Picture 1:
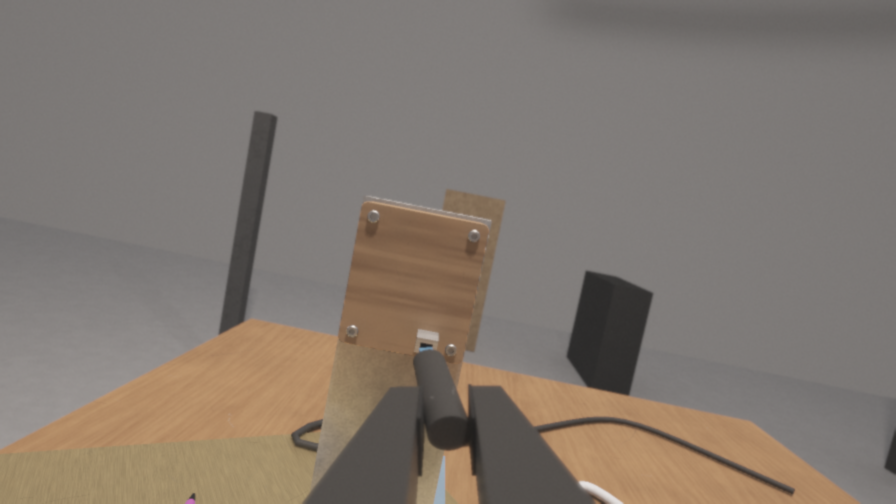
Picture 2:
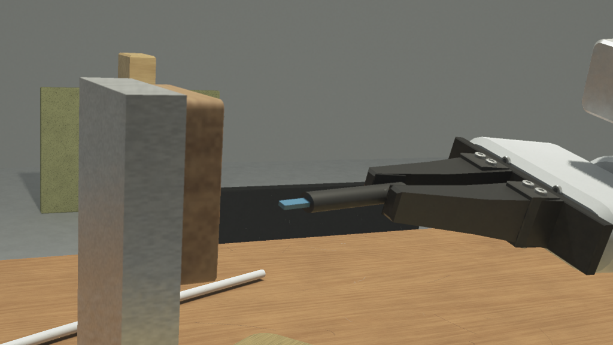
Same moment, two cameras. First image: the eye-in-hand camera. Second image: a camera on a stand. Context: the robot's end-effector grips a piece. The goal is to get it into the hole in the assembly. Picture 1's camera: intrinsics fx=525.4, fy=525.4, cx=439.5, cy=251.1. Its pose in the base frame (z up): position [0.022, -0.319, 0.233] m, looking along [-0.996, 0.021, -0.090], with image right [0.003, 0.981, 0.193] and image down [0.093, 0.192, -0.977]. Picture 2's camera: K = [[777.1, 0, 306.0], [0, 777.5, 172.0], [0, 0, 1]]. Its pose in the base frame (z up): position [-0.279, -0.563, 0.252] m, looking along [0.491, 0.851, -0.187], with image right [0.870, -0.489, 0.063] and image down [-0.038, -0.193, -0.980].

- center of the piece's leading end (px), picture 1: [425, 350]
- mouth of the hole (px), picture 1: [426, 346]
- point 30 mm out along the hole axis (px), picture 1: [424, 372]
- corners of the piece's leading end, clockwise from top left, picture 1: [419, 347], [432, 347], [432, 352], [419, 353]
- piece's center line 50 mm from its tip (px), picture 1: [444, 412]
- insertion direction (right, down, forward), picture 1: [0.00, -0.09, 1.00]
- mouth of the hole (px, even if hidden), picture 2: [212, 226]
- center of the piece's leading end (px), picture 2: [281, 205]
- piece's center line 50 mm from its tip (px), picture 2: [382, 193]
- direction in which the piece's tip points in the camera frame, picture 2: [-0.81, 0.07, -0.58]
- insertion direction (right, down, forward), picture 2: [-0.87, 0.04, -0.49]
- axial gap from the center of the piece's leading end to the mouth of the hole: 27.2 mm
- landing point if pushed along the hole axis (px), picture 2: [213, 209]
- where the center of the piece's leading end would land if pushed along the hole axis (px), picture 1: [427, 330]
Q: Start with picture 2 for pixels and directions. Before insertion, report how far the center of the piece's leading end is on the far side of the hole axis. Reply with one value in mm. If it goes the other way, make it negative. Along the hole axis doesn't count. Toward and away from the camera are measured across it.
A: -2.4
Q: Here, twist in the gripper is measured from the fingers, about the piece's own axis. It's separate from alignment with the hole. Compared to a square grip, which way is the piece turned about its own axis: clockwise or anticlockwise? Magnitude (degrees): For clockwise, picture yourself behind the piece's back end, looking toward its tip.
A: anticlockwise, 0.2°
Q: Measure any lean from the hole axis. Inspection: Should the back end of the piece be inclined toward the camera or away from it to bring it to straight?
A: The back end should be inclined 5.8° toward the camera.
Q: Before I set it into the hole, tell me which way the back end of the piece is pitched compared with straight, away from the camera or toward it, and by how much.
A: Away from the camera by 5.8°
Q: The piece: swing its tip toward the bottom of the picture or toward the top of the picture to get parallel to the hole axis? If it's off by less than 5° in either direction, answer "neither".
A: neither
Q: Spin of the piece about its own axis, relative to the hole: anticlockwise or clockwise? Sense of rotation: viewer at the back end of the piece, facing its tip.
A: anticlockwise
